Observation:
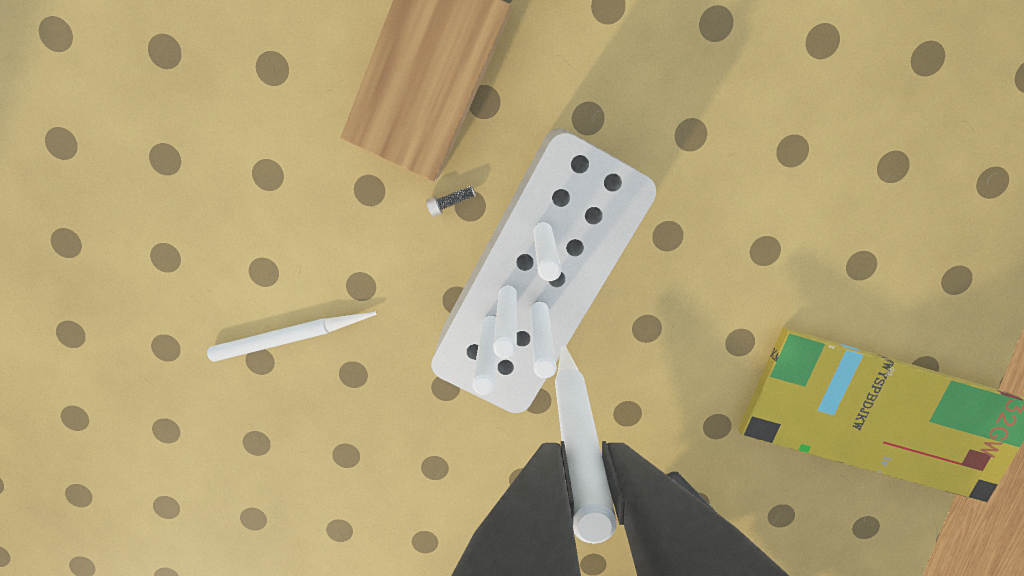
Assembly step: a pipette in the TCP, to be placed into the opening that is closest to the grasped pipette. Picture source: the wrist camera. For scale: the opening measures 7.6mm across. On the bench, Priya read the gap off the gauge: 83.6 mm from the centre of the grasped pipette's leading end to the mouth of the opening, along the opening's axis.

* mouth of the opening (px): [556, 279]
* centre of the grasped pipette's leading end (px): [563, 347]
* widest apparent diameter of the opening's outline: 18 px
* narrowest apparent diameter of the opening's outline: 17 px
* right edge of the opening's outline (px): [565, 277]
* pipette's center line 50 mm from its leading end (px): [576, 421]
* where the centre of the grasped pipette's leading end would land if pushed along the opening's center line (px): [550, 274]
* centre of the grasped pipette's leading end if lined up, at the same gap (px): [572, 353]
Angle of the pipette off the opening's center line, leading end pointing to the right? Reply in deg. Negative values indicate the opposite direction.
0
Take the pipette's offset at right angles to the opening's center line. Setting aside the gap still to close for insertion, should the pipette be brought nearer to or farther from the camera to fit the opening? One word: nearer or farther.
farther
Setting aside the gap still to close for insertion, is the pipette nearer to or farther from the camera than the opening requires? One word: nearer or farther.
nearer
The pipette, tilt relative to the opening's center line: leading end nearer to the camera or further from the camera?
further
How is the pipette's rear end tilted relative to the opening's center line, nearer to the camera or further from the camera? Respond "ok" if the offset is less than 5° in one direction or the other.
ok
